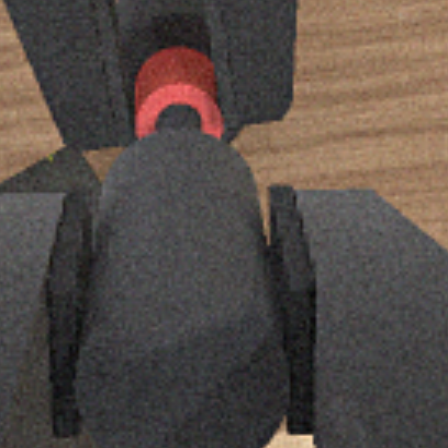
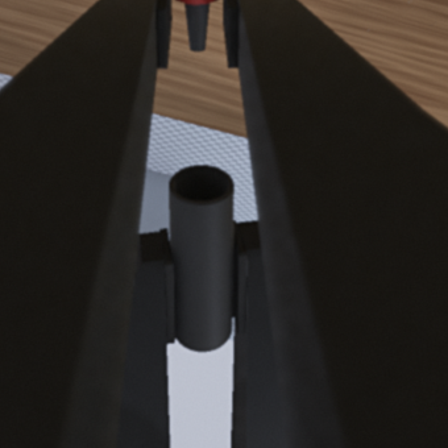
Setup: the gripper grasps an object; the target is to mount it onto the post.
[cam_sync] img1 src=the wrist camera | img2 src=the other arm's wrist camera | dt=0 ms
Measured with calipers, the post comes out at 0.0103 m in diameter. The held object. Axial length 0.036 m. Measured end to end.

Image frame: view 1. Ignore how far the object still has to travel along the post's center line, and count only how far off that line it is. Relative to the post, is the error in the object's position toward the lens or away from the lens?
Toward the lens
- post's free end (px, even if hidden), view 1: [179, 153]
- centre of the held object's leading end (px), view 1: [179, 203]
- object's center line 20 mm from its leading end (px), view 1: [181, 289]
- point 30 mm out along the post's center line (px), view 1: [181, 254]
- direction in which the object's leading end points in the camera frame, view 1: [0.01, -0.31, 0.95]
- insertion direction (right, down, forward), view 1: [0.01, -0.31, 0.95]
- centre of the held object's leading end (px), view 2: [201, 182]
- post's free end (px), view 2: [197, 48]
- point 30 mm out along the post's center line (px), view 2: [198, 182]
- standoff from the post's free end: 27.6 mm
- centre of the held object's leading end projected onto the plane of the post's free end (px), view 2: [200, 56]
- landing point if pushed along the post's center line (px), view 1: [178, 118]
